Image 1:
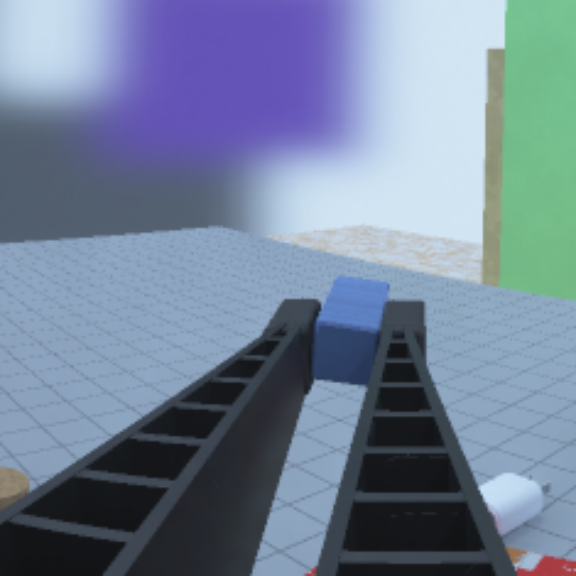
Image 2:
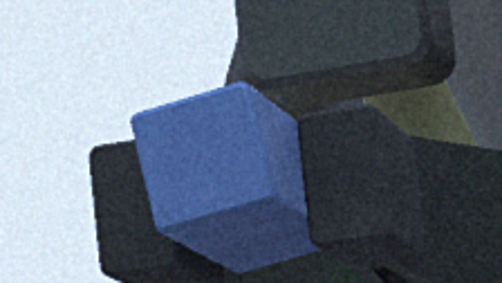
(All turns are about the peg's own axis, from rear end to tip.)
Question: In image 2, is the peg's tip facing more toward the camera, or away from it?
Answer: Toward
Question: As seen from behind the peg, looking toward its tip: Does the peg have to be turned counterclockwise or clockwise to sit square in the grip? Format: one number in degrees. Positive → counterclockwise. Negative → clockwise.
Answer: 8
